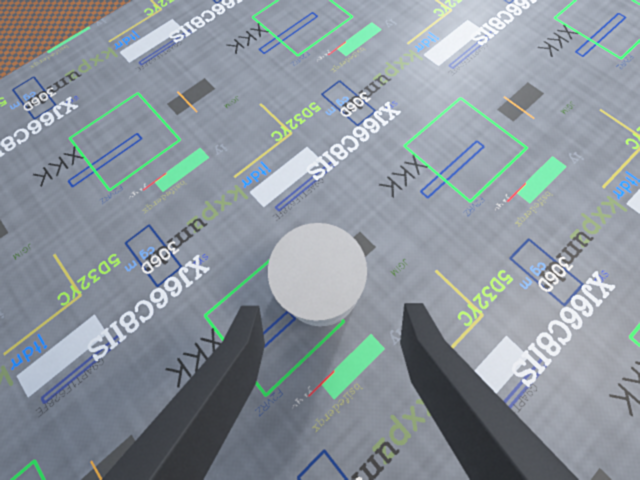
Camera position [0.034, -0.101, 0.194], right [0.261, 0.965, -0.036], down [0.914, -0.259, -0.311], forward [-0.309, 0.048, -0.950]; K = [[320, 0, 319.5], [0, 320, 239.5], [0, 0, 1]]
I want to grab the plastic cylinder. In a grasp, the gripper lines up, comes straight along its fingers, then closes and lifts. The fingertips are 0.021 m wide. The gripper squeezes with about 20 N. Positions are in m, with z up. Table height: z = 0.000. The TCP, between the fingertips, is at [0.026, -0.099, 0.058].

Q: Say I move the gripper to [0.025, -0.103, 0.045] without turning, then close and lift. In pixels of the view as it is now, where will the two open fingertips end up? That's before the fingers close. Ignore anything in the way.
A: [258, 326] and [385, 324]

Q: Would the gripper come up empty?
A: Yes.

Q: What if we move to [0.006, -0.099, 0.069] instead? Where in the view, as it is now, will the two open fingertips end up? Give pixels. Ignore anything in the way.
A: [246, 275] and [390, 272]

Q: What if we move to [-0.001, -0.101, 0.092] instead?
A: [219, 243] and [388, 240]

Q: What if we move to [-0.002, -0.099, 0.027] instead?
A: [263, 276] and [371, 275]

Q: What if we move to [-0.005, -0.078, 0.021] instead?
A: [301, 264] and [404, 262]
